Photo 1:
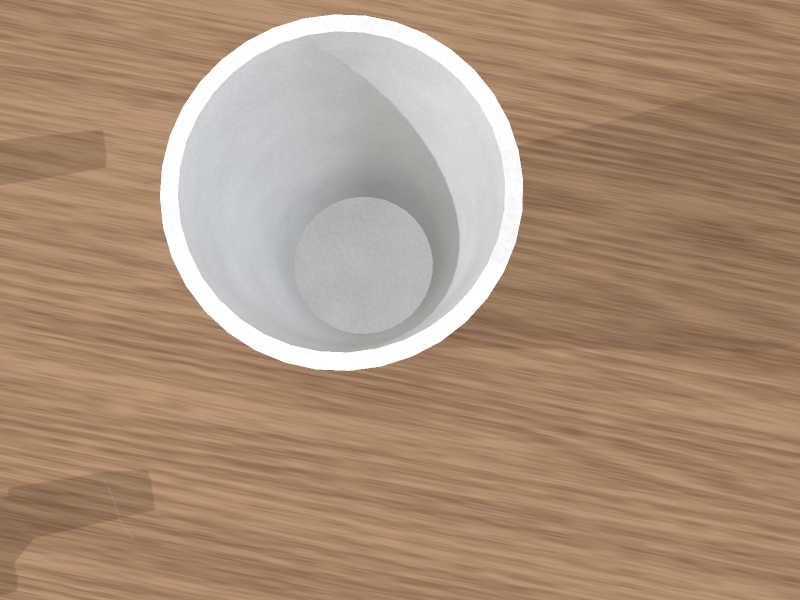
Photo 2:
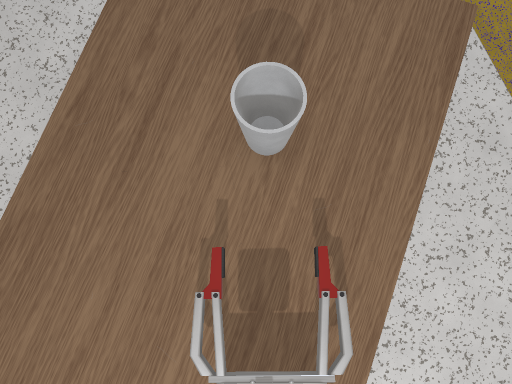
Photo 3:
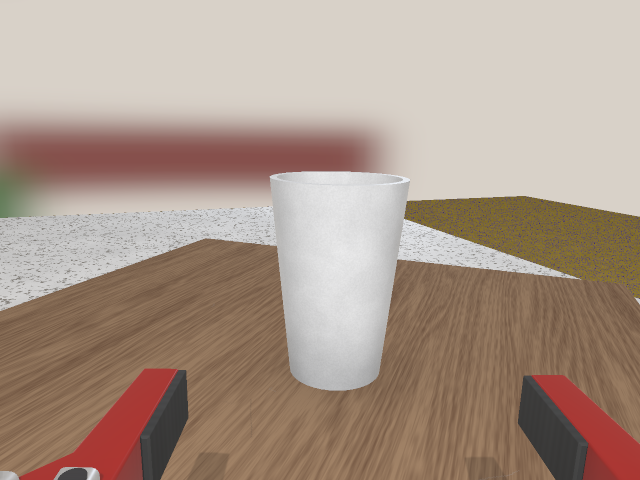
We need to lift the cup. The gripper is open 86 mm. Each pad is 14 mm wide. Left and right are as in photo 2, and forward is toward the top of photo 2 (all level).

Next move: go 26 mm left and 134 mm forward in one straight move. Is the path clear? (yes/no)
no
